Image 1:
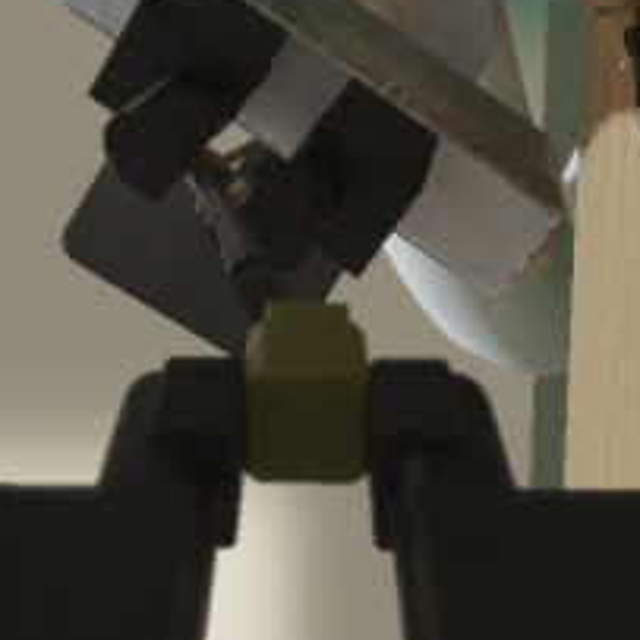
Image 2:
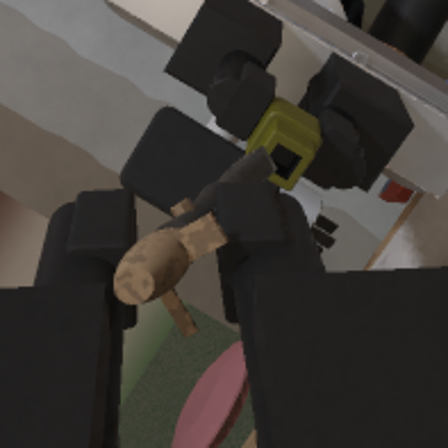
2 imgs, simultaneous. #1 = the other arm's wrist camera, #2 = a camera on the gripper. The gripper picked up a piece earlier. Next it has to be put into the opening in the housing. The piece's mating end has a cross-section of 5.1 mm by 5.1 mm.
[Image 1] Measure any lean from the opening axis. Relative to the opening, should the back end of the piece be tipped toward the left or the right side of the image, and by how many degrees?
Toward the right side, 11 degrees

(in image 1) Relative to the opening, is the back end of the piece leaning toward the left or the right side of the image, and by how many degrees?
Toward the left side, 11 degrees

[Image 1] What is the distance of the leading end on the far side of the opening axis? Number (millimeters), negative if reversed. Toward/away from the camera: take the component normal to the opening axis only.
-0.1

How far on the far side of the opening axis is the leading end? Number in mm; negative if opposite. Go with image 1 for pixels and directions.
-0.1

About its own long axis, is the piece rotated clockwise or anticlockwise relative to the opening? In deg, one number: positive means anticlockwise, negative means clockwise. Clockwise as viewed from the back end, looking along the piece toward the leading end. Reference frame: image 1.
-26

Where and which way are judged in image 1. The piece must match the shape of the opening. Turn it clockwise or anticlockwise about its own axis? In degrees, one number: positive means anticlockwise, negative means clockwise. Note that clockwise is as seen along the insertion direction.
26

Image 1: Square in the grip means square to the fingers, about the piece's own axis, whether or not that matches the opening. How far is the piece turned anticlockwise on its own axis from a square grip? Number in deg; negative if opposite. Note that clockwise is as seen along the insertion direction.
30
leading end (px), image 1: (267,310)
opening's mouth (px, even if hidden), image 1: (307,339)
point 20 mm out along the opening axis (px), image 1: (307,281)
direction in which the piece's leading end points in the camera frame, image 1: [0.17, 0.40, -0.90]
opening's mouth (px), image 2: (282,161)
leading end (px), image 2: (258,163)
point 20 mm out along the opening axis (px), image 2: (281,194)
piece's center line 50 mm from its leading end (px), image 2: (187,232)
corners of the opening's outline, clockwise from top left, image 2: (277,142), (302,157), (287,180), (262,166)
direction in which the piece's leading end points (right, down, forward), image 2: [0.31, -0.22, 0.93]
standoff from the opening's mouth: 8.5 mm
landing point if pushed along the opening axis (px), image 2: (260,150)
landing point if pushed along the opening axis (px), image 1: (265,336)

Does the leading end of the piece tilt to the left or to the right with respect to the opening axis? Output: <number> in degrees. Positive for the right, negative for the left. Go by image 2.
10

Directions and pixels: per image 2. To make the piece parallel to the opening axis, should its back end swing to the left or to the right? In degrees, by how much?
right, 10°
